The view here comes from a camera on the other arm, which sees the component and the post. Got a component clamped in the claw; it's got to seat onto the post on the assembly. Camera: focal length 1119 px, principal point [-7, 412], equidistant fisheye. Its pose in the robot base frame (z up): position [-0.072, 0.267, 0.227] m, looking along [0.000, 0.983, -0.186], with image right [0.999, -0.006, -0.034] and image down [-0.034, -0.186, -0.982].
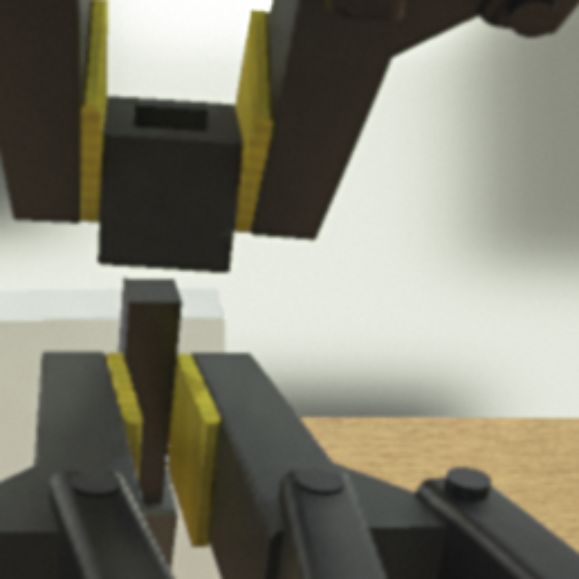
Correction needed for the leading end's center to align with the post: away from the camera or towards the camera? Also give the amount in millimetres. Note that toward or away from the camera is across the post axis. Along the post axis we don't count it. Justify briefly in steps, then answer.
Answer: Leading end at [163, 243], post at [152, 289]
Gap along the axis ≈ 6.6 mm
Pushed straight on, it lands at [159, 293]
Its miss has a component of 3.0 px towards the camera
Scale that way ≈ 3.59 px/mm
Offset = 3.0 / 3.59 = 0.8 mm
Answer: Away, 0.8 mm

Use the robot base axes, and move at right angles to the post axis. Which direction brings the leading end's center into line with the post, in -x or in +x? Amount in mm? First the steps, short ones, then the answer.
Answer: Move right ≈ -1.0 mm, along [0.98, -0.15, -0.09]
Move away from the camera ≈ 0.8 mm, along [0.18, 0.91, 0.36]
x: -1.0 × 0.98 + 0.8 × 0.18 = -0.8 mm
Answer: -x, 0.8 mm

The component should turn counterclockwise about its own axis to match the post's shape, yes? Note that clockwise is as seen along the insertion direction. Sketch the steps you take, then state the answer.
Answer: Across its leading end, its midline runs from [99, 239] to [227, 248]
Matched to the post, that would run from [99, 243] to [226, 244]
So it's rolled about 7° clockwise
Answer: Yes

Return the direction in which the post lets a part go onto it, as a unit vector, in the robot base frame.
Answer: [-0.03, 0.37, -0.93]

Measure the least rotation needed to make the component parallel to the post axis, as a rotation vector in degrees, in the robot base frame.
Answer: [0, 0, 0]
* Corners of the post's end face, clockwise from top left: [122, 277], [175, 278], [182, 302], [128, 301]
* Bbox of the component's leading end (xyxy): [96, 215, 230, 275]
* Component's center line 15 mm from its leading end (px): [171, 124]
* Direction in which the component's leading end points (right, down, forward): [0.00, 0.84, 0.54]
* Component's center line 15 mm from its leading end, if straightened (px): [171, 124]
